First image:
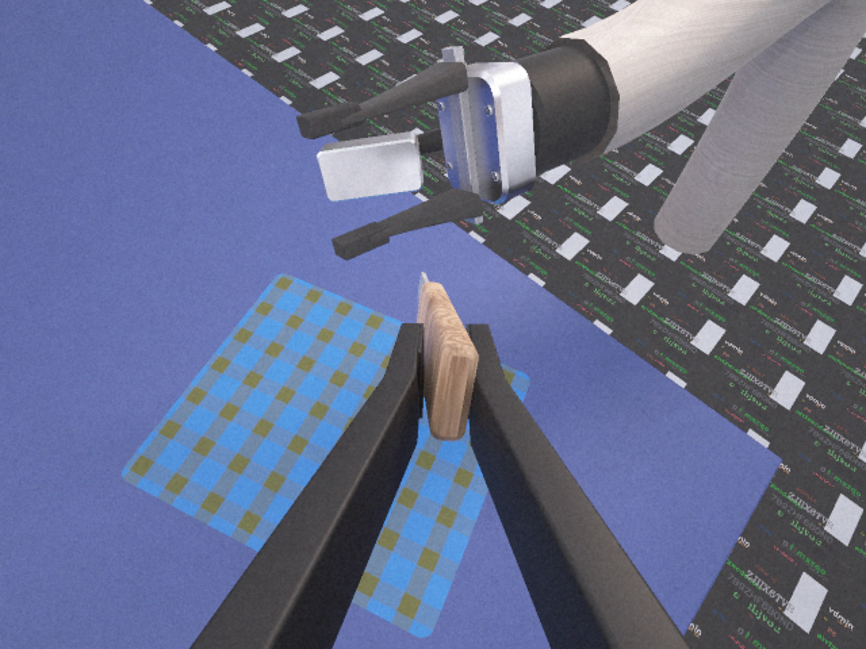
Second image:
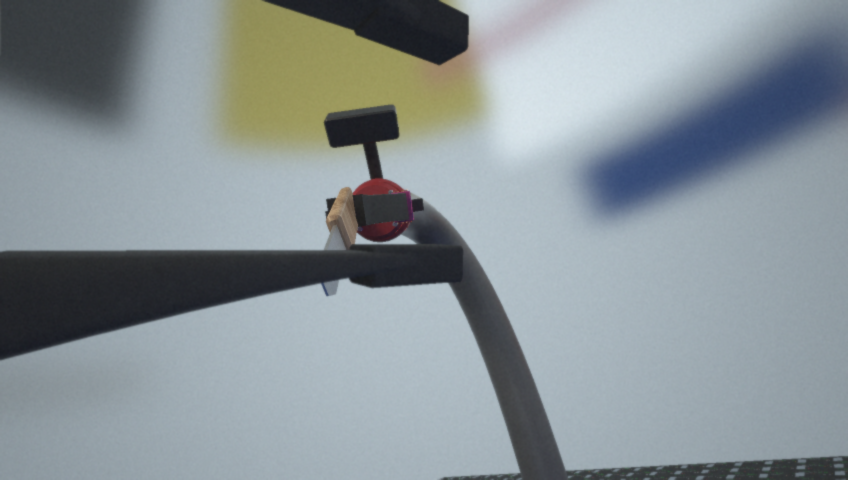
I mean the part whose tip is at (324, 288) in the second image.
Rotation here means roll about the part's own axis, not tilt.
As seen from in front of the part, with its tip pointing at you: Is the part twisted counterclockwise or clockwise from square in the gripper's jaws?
counterclockwise
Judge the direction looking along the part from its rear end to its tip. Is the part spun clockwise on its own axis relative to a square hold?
yes
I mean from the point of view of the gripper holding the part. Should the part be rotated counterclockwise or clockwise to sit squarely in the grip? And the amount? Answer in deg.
counterclockwise, 8°
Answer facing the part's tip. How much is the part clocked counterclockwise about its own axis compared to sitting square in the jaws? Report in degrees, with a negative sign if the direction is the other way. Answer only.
8
